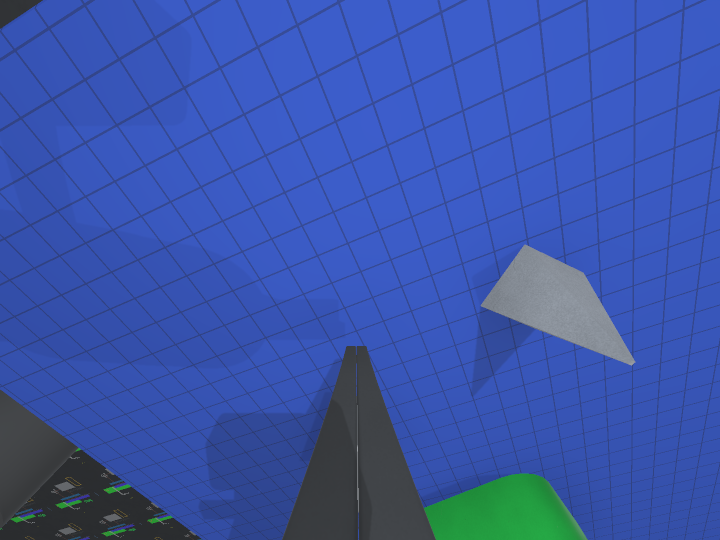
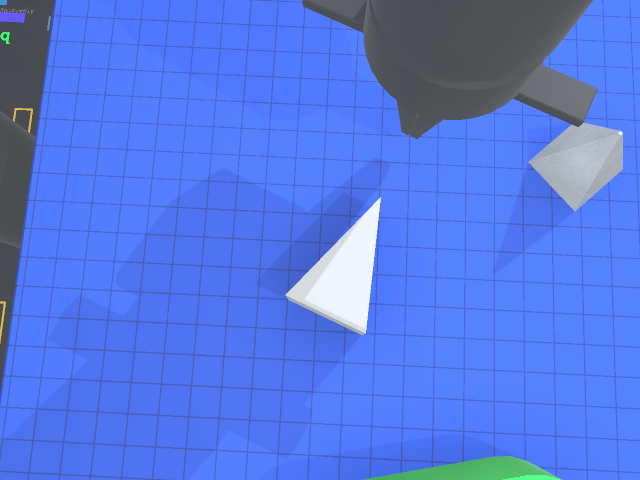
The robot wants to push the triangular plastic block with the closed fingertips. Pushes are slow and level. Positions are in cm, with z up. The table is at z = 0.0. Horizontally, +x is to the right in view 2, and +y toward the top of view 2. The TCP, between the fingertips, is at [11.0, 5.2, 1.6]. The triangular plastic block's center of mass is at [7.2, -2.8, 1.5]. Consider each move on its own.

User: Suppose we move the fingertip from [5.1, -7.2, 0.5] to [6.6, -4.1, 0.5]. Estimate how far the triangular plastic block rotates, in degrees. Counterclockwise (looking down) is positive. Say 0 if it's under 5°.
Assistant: 0

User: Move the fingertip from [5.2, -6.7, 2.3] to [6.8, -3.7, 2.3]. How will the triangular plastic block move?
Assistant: It slides along with almost no turn.

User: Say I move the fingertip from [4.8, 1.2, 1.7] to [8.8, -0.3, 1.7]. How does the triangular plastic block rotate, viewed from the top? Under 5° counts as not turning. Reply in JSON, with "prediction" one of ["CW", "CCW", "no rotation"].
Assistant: {"prediction": "CW"}

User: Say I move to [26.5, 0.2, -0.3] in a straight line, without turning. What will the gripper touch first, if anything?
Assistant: The solid steel pyramid

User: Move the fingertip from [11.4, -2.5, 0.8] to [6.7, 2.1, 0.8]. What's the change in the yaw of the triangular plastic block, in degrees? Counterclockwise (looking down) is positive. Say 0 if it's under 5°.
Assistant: 35

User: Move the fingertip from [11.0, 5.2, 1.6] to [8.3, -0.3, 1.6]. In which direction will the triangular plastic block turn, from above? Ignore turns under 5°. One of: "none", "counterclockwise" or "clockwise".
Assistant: none

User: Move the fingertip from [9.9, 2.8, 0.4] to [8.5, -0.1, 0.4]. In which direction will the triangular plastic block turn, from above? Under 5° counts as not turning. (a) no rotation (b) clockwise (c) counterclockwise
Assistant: a

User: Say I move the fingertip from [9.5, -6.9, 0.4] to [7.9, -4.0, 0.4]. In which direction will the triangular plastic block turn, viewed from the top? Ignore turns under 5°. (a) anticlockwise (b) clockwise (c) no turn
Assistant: b

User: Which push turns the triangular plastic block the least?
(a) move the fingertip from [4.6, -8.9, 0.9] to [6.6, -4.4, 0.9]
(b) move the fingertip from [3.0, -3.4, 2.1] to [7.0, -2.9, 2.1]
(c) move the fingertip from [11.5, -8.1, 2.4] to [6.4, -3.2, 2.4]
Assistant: (a)
